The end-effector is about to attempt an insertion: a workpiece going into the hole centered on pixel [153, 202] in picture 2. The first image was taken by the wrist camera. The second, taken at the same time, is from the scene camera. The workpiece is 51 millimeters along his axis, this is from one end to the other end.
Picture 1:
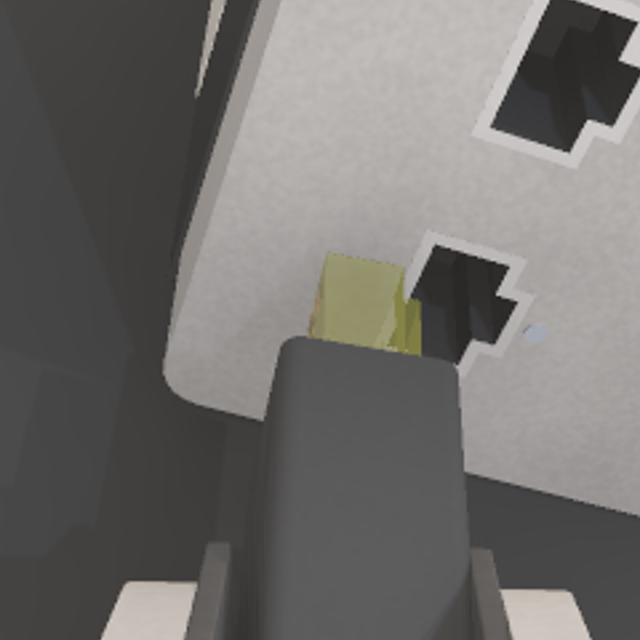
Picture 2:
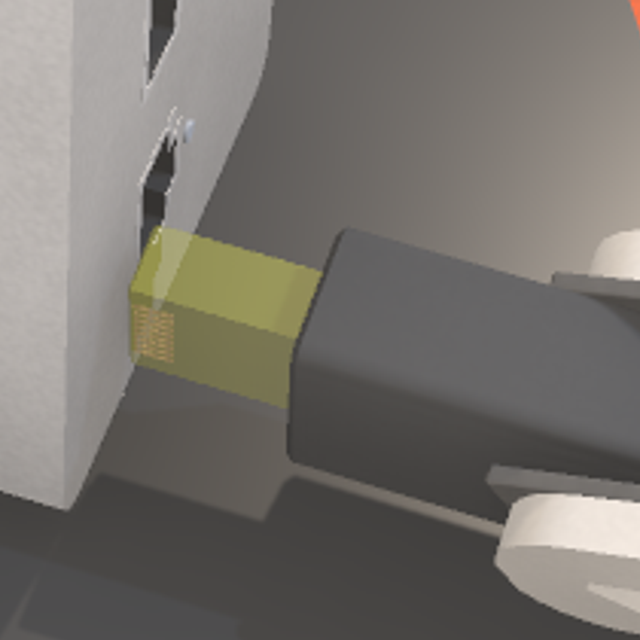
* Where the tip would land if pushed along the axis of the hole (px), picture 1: (351, 297)
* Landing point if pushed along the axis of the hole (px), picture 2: (120, 288)
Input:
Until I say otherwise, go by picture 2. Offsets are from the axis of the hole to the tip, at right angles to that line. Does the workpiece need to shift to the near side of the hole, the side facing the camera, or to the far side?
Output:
far
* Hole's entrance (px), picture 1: (446, 307)
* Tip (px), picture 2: (141, 294)
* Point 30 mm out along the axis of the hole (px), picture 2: (494, 301)
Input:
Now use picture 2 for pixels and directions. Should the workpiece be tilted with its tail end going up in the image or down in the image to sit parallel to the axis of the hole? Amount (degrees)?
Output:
0 degrees
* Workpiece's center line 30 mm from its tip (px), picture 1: (346, 575)
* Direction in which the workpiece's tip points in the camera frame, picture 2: [-0.94, -0.29, 0.15]
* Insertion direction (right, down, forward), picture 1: [-0.01, -0.72, 0.69]
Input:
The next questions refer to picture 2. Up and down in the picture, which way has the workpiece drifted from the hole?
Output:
Down
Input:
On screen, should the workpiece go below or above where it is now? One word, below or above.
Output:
above
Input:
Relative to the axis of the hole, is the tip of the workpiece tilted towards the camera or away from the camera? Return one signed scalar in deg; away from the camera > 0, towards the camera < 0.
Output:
0
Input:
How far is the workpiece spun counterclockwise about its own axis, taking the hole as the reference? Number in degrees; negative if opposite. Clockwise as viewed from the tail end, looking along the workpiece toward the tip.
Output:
7
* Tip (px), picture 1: (351, 310)
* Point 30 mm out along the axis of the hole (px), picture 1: (462, 565)
